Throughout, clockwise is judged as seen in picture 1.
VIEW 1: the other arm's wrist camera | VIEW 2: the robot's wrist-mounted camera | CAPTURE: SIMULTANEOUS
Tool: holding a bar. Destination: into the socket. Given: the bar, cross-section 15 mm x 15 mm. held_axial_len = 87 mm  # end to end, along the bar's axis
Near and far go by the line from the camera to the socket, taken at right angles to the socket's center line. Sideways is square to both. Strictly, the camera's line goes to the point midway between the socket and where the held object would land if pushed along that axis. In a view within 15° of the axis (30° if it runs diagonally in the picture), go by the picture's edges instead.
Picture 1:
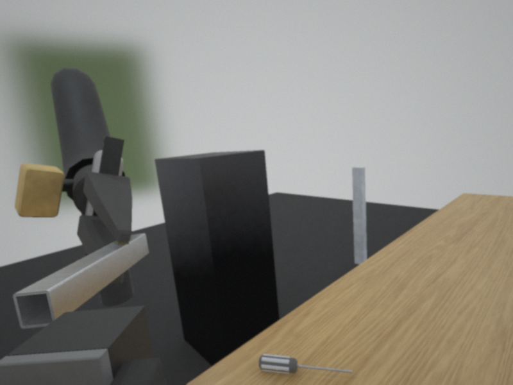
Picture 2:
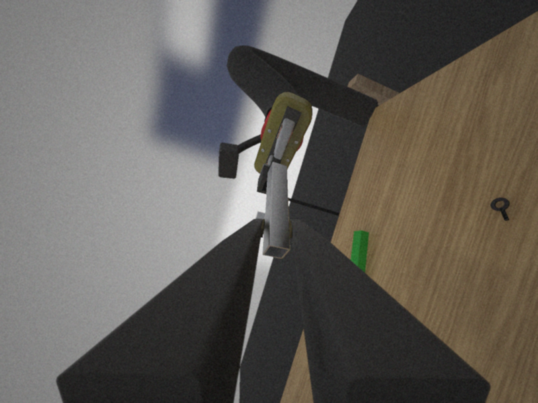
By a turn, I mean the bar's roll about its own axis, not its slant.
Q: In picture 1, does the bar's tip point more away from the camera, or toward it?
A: toward
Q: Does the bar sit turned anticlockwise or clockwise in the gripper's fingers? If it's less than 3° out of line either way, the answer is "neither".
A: anticlockwise
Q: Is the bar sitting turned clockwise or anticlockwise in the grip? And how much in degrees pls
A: anticlockwise, 20.1°
